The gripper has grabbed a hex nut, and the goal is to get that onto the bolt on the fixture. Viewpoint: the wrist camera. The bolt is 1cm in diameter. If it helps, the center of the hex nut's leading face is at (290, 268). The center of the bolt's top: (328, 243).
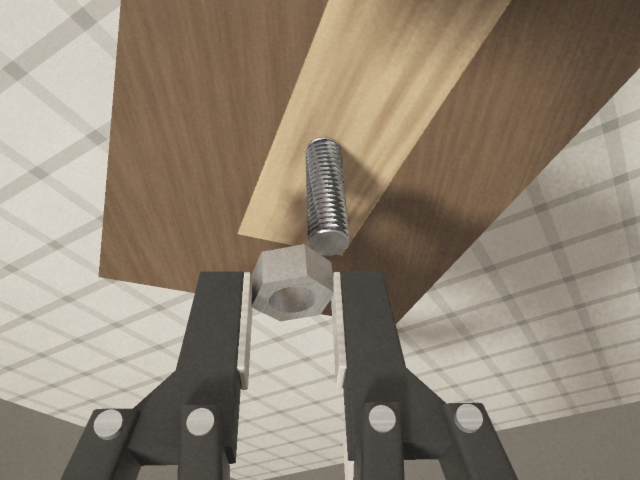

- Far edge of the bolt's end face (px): (328, 256)
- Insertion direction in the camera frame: [-0.03, -0.78, 0.63]
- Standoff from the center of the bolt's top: 6.4 mm
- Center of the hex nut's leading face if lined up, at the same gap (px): (329, 265)
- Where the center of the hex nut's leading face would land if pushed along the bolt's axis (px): (290, 246)
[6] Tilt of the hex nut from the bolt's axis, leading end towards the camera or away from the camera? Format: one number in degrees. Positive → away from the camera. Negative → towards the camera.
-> 0
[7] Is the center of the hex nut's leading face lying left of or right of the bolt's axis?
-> Left
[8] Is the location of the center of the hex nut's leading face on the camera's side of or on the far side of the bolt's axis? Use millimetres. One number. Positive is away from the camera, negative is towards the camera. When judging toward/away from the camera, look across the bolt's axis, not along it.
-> 0.4
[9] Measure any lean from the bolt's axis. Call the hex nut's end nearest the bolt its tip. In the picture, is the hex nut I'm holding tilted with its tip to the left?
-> Yes
